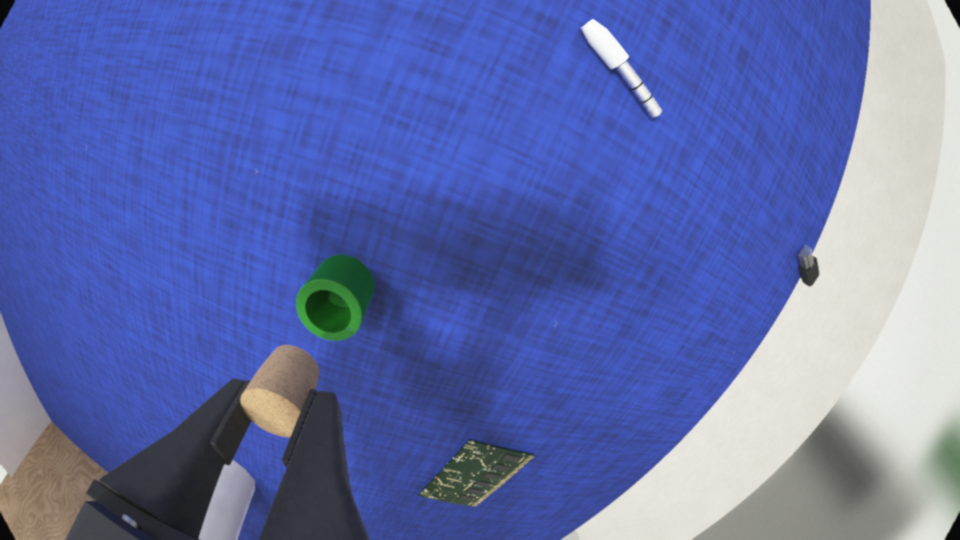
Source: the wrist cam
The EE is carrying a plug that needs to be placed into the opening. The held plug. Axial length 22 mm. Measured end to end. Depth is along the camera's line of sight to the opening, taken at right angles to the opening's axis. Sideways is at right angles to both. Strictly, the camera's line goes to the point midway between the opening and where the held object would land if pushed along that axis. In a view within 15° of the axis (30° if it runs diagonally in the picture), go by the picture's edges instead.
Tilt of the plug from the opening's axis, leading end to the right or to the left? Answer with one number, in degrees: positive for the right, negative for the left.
-1.8
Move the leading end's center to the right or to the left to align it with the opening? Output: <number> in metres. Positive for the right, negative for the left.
0.0008
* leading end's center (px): (295, 365)
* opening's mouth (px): (327, 312)
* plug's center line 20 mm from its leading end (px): (275, 408)
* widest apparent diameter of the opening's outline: 49 px
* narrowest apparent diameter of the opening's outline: 39 px
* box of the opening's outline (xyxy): [305, 289, 351, 332]
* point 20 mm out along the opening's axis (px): (311, 339)
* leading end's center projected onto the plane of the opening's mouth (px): (325, 312)
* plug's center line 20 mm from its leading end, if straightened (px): (273, 407)
